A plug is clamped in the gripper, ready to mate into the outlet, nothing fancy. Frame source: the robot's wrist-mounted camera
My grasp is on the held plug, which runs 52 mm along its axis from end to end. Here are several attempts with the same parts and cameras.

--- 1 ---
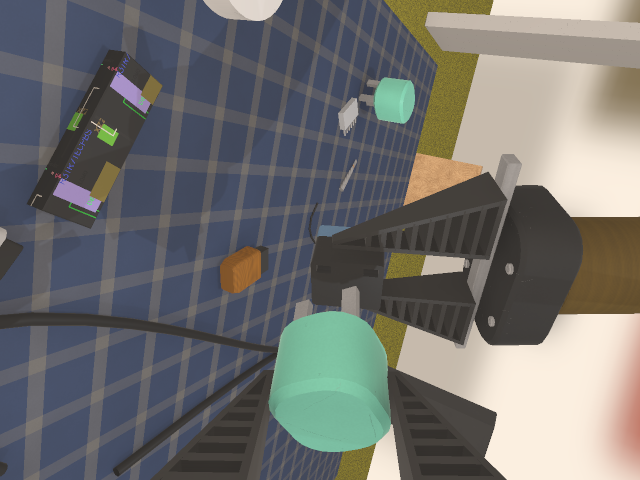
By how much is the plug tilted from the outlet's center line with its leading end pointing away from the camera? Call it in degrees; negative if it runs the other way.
0

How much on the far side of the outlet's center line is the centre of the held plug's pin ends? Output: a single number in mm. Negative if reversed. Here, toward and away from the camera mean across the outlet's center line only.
-1

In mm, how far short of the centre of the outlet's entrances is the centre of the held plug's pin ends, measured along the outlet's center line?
18 mm

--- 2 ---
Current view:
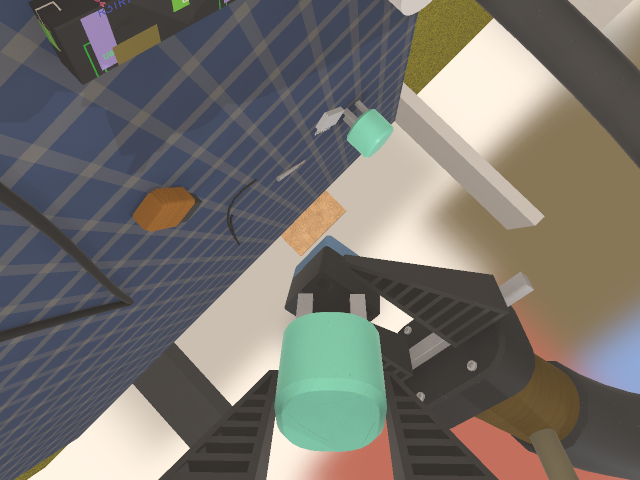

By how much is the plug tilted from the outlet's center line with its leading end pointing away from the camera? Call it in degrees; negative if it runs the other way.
-3

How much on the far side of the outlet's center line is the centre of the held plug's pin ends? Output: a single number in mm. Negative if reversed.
0

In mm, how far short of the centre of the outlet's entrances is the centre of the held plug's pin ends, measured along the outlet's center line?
1 mm

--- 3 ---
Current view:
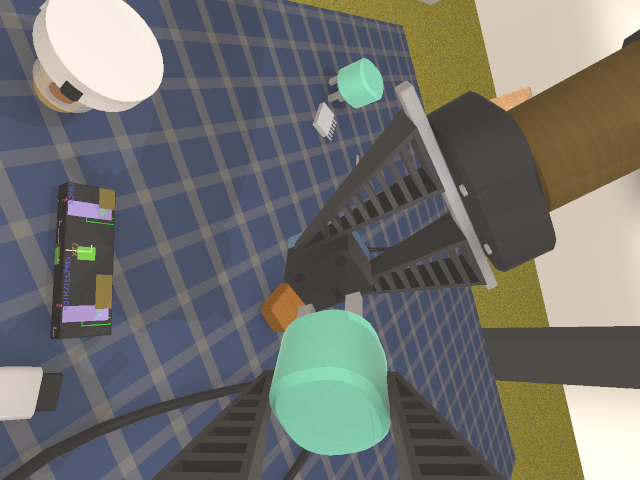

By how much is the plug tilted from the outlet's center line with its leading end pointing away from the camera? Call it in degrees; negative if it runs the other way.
6

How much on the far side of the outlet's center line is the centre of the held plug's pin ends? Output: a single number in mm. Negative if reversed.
6

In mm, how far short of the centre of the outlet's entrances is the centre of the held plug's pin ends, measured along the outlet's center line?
16 mm

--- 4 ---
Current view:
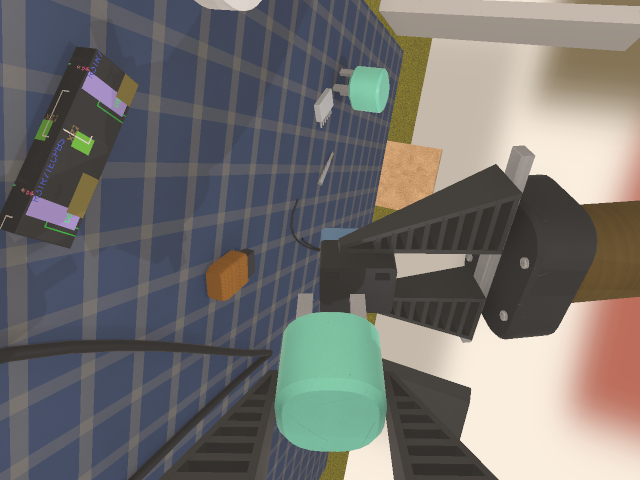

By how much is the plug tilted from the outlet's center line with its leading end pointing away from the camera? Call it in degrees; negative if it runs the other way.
2

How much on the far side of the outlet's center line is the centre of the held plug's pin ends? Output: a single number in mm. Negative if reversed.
3

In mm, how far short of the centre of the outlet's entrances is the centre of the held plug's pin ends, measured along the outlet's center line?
9 mm
